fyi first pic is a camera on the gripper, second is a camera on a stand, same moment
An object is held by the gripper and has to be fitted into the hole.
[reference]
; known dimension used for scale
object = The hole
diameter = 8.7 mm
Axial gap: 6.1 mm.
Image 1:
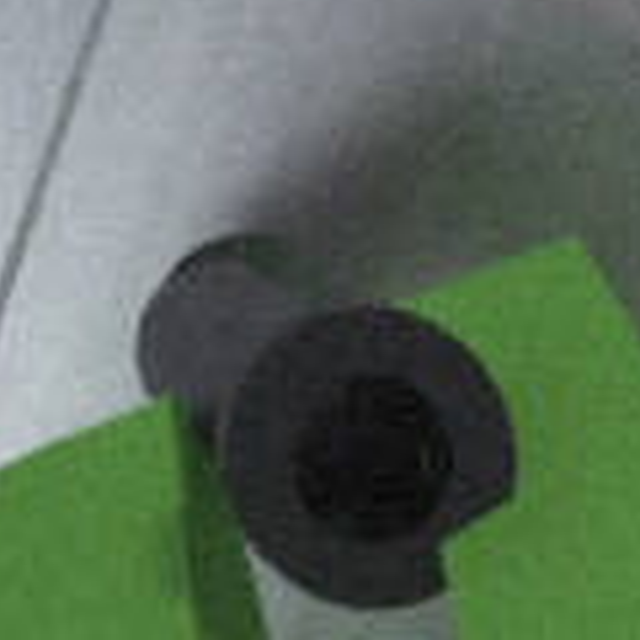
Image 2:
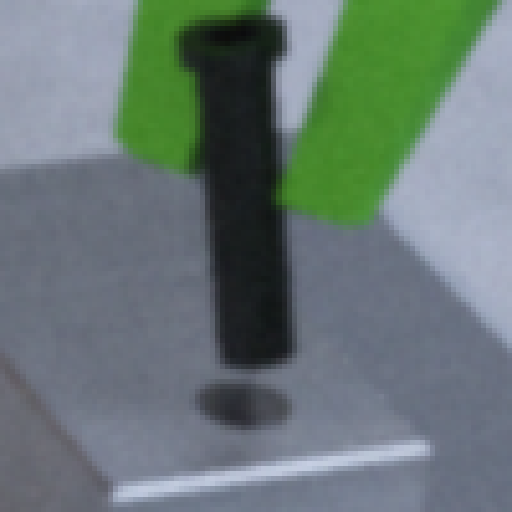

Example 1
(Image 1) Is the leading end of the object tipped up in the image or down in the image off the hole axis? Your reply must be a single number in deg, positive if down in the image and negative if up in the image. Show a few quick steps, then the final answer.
Leading end at (219, 350)
30 mm back along its center line: (364, 452)
If it were straight, that would be at (180, 532)
The difference has a component of 82.0 px up in the image
At about 30.86 px/mm, that's 82.0 / 30.86 = 2.7 mm
Its tail end leans asin(2.7 / 30) = 5° that way, so its leading end points down in the image
Answer: 5
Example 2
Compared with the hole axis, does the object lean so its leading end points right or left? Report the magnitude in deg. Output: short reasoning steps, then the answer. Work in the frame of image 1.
Leading end at (219, 350)
30 mm back along its center line: (364, 452)
If it were straight, that would be at (180, 532)
The difference has a component of 183.8 px right
At about 30.49 px/mm, that's 183.8 / 30.49 = 6.0 mm
Its tail end leans asin(6.0 / 30) = 12° that way, so its leading end points left
Answer: 12° left
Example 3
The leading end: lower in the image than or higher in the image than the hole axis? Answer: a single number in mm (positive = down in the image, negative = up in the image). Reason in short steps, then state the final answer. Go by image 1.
Leading end at (219, 350), hole at (251, 334)
Gap along the axis ≈ 6.1 mm
Pushed straight in, it lands at (225, 321)
Its miss has a component of 12.4 px up in the image
Scale that way ≈ 23.46 px/mm
Offset = 12.4 / 23.46 = 0.5 mm
Answer: -0.5
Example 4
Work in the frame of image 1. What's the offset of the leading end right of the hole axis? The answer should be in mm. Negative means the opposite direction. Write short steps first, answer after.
Leading end at (219, 350), hole at (251, 334)
Gap along the axis ≈ 6.1 mm
Pushed straight in, it lands at (225, 321)
Its miss has a component of 25.3 px left
Scale that way ≈ 23.22 px/mm
Offset = 25.3 / 23.22 = 1.1 mm
Answer: -1.1
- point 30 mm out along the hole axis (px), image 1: (222, 504)
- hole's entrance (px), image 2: (243, 404)
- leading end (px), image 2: (257, 353)
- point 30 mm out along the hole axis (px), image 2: (289, 112)
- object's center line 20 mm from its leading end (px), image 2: (240, 149)
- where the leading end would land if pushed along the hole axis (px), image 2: (247, 411)
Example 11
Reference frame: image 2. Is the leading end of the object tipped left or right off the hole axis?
right
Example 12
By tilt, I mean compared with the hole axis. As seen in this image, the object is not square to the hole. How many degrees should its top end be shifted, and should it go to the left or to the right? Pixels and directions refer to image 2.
12 degrees, to the right
